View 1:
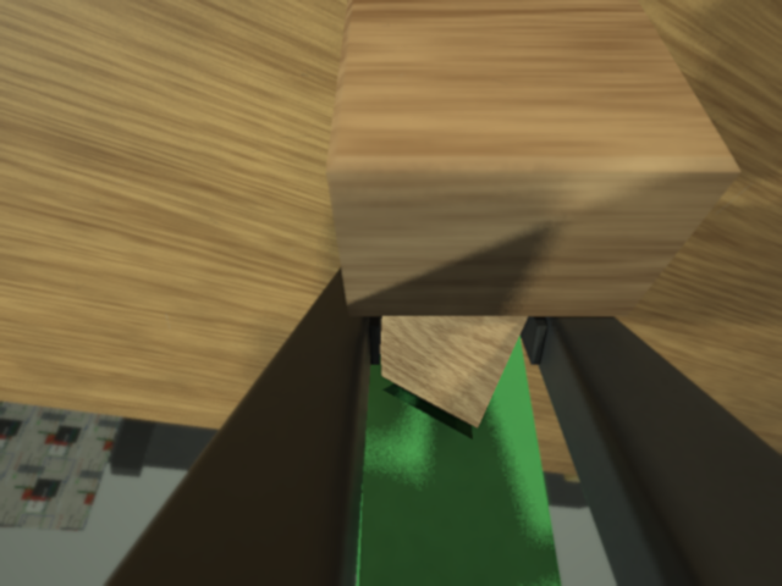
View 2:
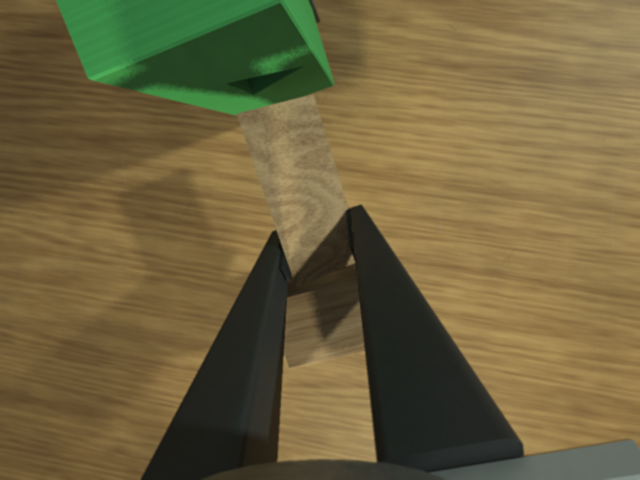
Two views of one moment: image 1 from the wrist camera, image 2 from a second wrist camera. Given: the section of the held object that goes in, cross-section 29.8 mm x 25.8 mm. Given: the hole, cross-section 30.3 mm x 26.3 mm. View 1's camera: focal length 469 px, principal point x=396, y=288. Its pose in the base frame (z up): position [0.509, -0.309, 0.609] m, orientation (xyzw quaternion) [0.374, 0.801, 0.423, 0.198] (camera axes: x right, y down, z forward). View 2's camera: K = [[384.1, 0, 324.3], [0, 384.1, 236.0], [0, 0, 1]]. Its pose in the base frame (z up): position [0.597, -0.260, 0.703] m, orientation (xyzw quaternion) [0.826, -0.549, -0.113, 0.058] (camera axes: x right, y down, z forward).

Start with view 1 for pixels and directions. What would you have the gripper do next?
It's lined up and straight, so push it straight in.
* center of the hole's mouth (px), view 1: x=439, y=389
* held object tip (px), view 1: x=442, y=376
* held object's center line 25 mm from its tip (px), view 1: x=450, y=333
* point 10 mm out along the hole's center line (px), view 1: x=442, y=376
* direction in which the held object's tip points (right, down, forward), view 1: [0.00, 0.56, 0.83]
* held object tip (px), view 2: x=270, y=109
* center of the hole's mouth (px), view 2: x=261, y=82
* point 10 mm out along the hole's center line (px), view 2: x=270, y=108
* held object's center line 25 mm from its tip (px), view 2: x=291, y=173
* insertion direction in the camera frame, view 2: [-0.30, -0.94, -0.17]
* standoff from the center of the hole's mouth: 10 mm
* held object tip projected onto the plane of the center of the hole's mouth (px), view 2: x=261, y=82
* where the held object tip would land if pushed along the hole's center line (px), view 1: x=439, y=389
